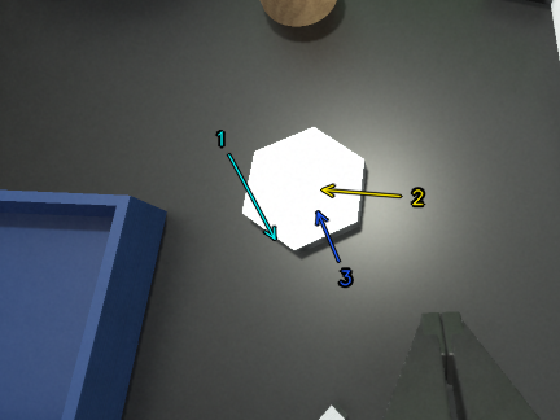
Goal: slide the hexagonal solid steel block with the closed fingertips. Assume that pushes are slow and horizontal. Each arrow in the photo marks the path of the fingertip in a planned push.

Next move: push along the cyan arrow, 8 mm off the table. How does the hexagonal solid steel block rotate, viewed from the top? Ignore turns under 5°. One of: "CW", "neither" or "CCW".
CCW
